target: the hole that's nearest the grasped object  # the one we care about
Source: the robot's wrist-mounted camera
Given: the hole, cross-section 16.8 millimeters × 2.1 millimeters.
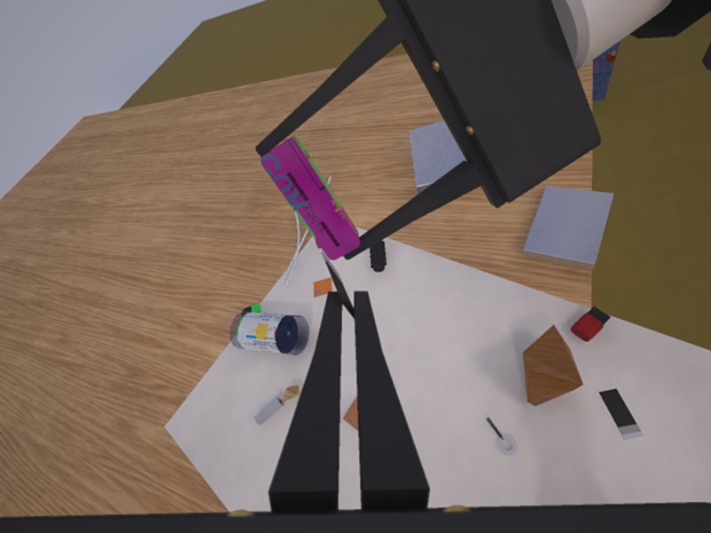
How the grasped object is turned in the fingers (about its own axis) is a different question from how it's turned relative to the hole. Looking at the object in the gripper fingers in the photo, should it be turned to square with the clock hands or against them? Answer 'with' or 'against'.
with

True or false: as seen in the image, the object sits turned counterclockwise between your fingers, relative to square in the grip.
True

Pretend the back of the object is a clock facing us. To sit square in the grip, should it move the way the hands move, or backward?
It should move the way the hands move, 28.6°.

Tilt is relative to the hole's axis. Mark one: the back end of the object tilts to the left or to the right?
right

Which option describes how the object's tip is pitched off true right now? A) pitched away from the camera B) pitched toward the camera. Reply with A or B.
B

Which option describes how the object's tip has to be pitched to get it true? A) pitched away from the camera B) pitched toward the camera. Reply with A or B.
A

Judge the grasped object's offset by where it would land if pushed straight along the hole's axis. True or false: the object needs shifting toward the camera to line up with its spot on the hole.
True
